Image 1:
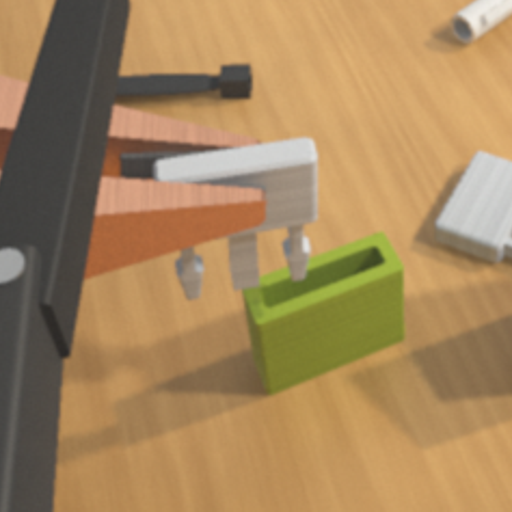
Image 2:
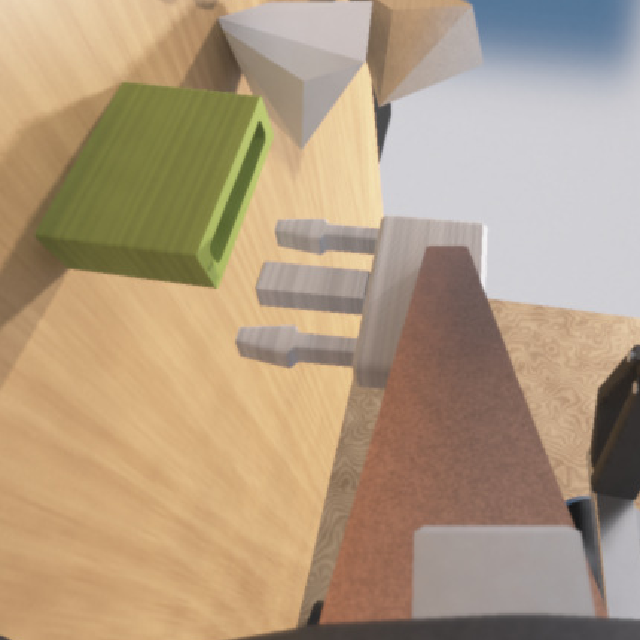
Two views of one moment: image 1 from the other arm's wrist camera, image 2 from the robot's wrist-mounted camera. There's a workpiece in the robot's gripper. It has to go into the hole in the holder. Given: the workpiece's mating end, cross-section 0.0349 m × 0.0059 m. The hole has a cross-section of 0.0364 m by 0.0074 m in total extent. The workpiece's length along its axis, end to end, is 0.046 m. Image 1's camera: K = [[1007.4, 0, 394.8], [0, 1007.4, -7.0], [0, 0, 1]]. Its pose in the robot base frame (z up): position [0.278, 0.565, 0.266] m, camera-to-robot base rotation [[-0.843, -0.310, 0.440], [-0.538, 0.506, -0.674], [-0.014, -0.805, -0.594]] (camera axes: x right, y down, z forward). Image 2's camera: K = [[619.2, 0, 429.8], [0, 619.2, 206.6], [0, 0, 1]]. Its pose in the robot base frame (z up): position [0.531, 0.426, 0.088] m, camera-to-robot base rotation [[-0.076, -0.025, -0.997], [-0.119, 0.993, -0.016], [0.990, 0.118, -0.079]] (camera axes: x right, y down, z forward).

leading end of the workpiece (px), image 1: [245, 280]
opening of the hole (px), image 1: [323, 275]
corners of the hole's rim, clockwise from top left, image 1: [257, 289], [376, 244], [387, 262], [266, 309]
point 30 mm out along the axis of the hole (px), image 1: [316, 203]
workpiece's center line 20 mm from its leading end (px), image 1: [241, 230]
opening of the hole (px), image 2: [240, 188]
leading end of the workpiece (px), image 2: [260, 283]
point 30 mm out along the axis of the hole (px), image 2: [370, 203]
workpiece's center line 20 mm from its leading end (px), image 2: [356, 292]
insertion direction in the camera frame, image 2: [-0.99, -0.12, 0.08]
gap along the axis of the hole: 11 mm
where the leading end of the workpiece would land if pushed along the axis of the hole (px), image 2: [208, 276]
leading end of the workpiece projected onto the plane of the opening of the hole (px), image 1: [249, 306]
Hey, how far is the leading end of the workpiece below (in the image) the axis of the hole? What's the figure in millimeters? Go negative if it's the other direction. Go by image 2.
20
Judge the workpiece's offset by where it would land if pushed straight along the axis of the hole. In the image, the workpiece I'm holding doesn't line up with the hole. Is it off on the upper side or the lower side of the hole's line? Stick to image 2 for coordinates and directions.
lower
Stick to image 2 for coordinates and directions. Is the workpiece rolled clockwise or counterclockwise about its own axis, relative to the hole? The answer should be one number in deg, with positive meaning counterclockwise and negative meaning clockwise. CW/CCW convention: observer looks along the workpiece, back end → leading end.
-10
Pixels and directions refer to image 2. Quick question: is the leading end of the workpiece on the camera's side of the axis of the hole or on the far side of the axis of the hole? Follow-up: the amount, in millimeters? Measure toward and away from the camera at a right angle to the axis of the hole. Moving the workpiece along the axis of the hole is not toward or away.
10 mm to the camera's side
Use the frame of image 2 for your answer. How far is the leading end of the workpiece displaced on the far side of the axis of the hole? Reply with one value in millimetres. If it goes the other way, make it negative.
-10
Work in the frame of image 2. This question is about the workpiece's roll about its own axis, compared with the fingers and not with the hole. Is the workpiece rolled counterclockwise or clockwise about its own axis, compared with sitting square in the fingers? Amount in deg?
5° counterclockwise
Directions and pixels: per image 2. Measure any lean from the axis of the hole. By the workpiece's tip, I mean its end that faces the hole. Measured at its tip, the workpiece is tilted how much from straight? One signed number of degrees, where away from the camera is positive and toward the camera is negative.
-2°
